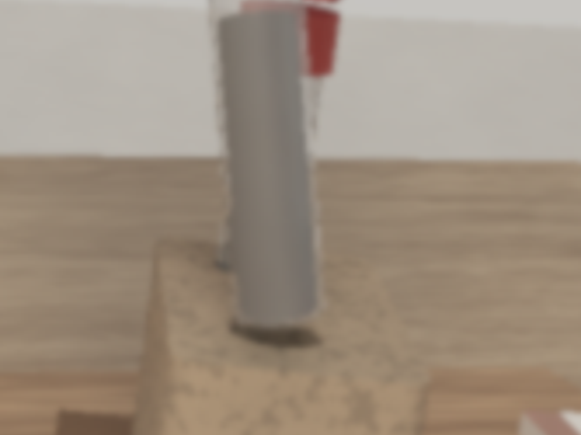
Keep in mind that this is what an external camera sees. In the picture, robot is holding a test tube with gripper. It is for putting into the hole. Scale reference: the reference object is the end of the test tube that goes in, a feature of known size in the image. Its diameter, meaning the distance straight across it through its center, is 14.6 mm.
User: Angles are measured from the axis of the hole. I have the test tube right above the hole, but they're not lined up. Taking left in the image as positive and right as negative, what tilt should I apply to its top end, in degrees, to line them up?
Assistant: -12°

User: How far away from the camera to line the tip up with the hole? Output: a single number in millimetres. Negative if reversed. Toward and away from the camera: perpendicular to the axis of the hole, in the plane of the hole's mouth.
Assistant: 10.8

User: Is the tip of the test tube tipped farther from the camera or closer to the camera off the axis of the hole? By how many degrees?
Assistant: 1° farther
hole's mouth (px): [276, 332]
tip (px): [279, 316]
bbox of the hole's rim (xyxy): [230, 318, 322, 347]
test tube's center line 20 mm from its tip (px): [270, 193]
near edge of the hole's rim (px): [274, 345]
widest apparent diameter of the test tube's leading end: 83 px
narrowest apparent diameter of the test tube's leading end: 24 px
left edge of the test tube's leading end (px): [237, 319]
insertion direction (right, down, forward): [-0.13, 0.98, 0.14]
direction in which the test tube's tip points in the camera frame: [0.08, 0.99, 0.15]
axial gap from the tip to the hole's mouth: 5.8 mm
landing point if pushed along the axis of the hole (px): [274, 351]
